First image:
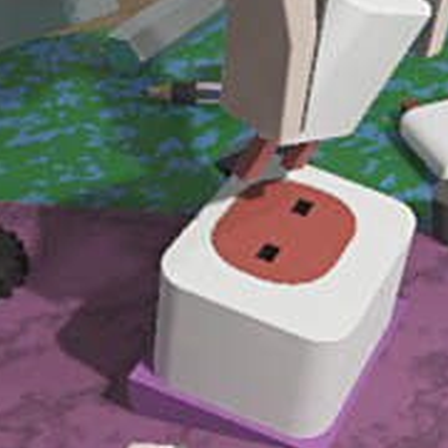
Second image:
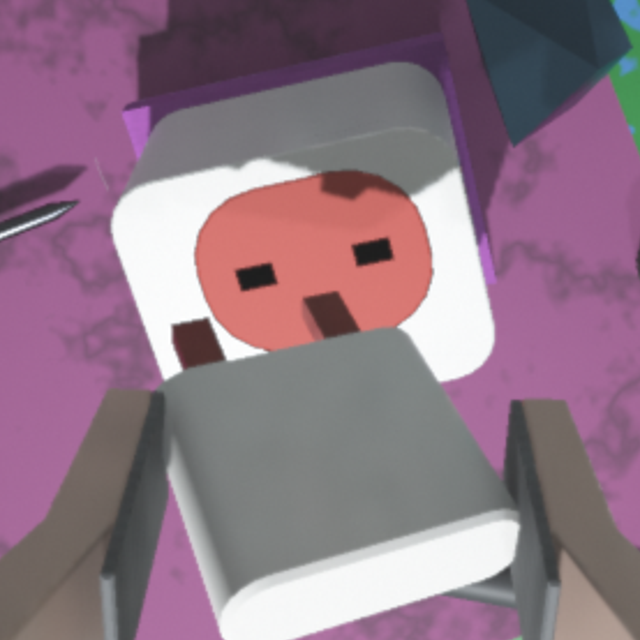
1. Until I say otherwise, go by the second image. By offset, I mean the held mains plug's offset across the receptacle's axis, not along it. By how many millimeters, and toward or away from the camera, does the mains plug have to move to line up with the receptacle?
1.6 mm away from the camera.
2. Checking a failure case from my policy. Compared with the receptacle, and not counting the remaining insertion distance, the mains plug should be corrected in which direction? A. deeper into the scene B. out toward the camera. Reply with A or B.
A
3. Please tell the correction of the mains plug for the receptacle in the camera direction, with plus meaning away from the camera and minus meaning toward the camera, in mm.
+1.6 mm
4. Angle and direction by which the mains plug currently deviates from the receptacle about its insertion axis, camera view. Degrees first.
15° clockwise
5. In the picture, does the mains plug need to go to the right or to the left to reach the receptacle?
It needs to go to the right.
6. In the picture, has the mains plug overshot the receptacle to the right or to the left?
It has overshot to the left.
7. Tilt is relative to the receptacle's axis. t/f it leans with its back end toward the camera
false
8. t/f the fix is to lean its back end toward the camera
true
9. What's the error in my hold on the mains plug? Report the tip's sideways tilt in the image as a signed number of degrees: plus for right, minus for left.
-23°
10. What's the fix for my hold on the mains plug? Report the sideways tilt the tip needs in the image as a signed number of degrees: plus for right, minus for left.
23°
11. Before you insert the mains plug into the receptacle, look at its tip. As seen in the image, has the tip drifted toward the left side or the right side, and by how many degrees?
The left side, 23 degrees
